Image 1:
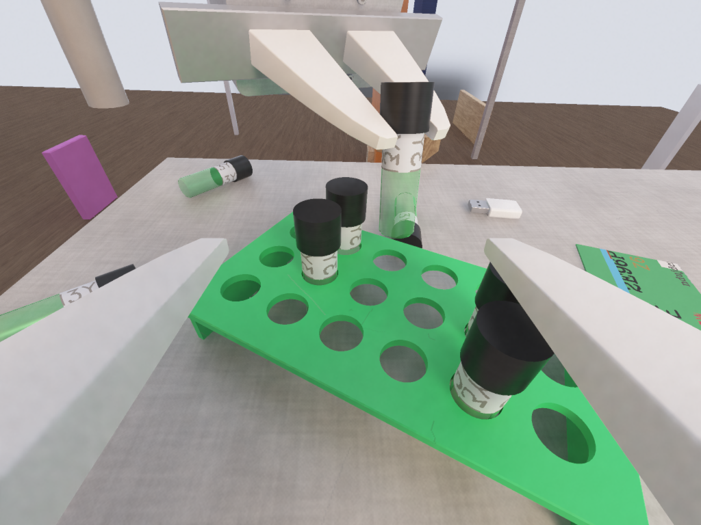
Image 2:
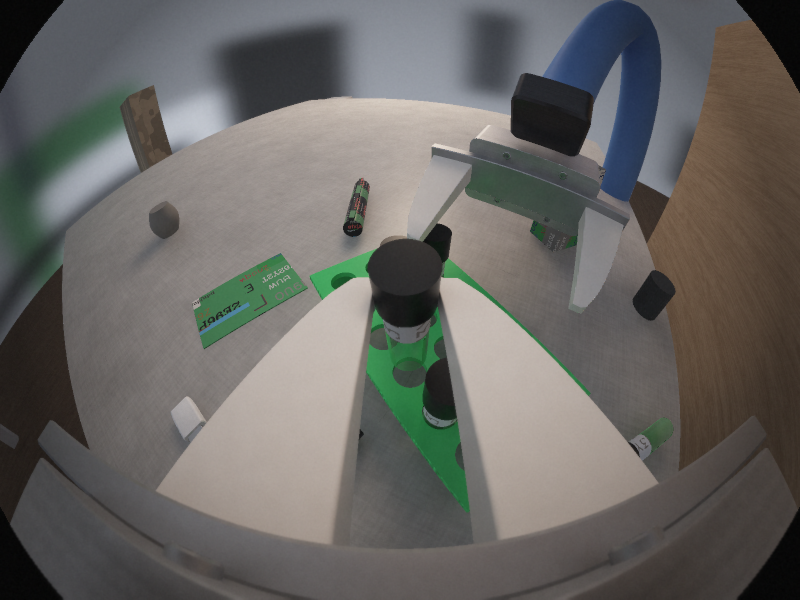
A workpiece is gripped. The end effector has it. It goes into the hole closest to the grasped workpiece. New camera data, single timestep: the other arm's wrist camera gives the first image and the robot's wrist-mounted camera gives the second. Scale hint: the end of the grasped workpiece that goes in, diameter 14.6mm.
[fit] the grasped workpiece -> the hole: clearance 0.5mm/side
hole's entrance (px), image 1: (389, 259)
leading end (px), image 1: (396, 231)
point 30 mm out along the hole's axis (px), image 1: (398, 200)
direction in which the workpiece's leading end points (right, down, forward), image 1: [0.01, 0.86, 0.52]
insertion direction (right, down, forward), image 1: [-0.03, 0.77, 0.64]
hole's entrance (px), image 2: (410, 372)
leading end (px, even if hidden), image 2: (408, 354)
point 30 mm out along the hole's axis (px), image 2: (412, 332)
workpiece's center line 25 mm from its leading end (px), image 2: (407, 325)
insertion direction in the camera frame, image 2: [0.00, 0.67, 0.74]
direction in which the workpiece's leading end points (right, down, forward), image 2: [0.04, 0.55, 0.83]
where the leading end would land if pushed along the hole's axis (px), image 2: (407, 372)
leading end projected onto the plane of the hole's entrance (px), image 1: (391, 259)
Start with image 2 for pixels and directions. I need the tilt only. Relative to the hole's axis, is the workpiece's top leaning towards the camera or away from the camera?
towards
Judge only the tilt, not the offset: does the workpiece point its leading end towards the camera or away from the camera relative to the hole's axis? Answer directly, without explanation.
away
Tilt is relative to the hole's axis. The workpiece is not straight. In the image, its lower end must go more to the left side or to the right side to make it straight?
left
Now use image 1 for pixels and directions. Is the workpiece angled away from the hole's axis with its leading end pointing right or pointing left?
right
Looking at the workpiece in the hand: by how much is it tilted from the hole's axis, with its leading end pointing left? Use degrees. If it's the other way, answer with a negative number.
-4
